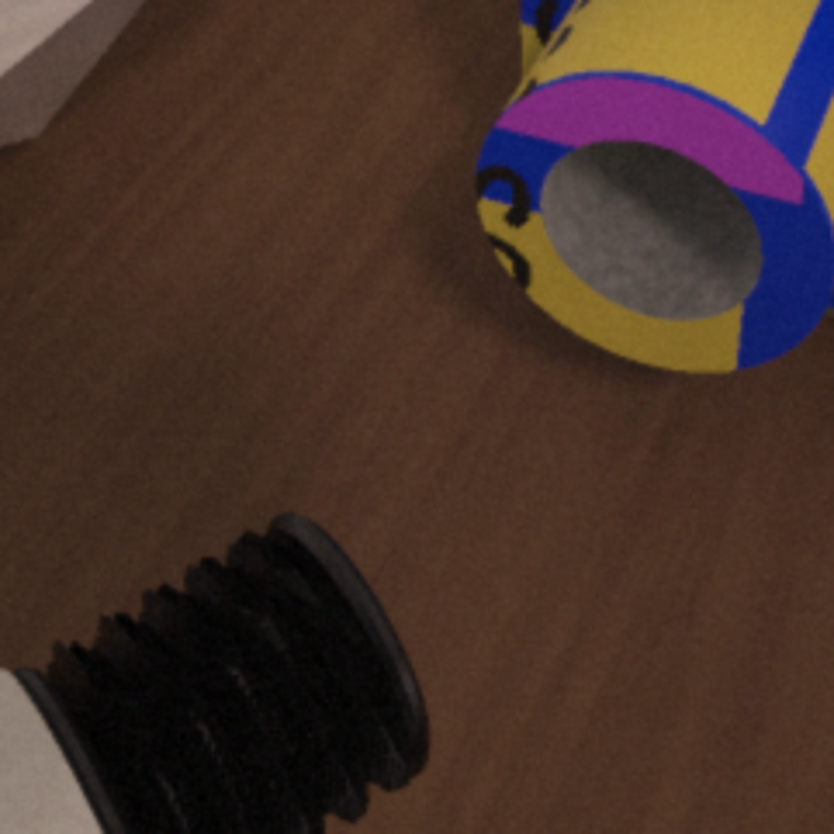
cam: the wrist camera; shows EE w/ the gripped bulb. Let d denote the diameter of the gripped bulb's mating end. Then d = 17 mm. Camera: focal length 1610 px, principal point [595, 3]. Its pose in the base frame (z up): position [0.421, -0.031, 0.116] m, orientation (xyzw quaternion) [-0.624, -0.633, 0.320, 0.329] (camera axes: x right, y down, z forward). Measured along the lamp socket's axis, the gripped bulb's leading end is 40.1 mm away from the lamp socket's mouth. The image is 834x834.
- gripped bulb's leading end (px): [353, 637]
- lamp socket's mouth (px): [649, 233]
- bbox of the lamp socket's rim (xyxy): [541, 139, 762, 320]
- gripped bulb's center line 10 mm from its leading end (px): [196, 740]
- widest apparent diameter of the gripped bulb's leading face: 277 px
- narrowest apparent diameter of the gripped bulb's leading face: 75 px
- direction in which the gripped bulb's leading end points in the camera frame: [0.77, -0.34, 0.54]
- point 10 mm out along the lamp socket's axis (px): [604, 323]
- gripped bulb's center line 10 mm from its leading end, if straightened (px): [265, 797]
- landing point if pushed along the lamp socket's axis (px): [596, 196]

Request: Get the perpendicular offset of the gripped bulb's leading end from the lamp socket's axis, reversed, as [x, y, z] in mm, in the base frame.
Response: [1.5, 4.1, -2.3]

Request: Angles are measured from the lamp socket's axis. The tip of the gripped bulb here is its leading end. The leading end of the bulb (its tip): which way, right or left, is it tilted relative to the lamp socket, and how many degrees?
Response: Right, 29°

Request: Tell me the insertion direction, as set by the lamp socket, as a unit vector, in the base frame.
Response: [-0.94, 0.34, 0.00]

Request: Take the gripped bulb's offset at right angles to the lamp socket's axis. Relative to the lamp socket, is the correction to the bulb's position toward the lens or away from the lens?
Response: Away from the lens

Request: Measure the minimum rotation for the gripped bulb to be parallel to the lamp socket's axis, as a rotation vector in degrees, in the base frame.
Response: [0, 1, 30]

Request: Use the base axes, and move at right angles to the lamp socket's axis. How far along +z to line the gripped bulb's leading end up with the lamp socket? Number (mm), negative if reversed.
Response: -2

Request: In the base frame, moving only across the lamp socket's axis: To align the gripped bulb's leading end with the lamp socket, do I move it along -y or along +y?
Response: +y
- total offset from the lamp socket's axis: 5 mm
